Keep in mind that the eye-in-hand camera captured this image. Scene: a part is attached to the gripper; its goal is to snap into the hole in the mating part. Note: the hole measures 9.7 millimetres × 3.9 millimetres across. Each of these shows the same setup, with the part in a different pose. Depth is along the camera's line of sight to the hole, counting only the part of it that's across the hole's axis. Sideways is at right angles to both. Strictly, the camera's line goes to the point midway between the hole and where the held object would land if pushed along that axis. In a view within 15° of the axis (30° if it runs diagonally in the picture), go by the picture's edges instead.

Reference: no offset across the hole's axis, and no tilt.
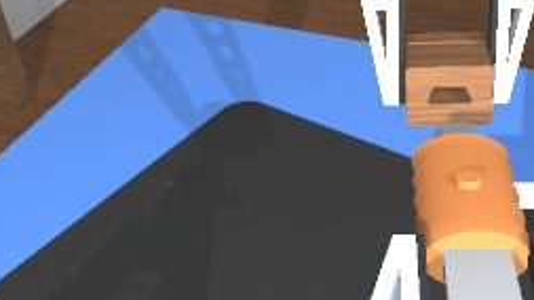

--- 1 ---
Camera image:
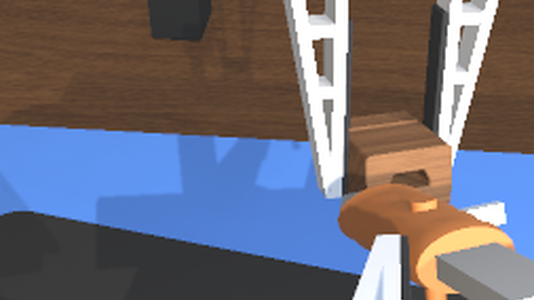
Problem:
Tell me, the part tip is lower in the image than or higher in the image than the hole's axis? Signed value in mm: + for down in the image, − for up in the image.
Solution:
10.3
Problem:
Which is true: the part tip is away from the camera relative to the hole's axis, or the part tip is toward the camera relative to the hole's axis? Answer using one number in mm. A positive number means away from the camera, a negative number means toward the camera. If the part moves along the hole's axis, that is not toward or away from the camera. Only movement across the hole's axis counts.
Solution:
-6.2
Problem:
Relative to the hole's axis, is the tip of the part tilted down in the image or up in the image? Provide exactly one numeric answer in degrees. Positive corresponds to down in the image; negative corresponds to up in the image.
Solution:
7
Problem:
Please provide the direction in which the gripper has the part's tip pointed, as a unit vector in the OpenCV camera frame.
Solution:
[-0.36, -0.23, 0.90]
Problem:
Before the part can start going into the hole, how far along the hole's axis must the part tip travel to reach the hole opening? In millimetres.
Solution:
0.5 mm

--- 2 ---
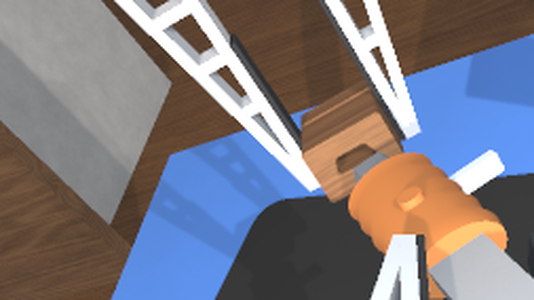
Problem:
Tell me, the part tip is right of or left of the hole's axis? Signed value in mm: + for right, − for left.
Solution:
2.9
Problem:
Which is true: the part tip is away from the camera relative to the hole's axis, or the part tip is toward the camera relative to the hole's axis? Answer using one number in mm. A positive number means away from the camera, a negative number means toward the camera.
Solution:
-2.7
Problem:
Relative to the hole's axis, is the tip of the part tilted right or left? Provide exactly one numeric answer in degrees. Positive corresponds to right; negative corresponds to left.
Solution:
-12
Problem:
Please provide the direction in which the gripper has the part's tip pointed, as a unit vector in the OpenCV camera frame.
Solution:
[-0.30, -0.36, 0.88]
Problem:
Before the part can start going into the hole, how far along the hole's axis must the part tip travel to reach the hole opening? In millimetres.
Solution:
11.7 mm
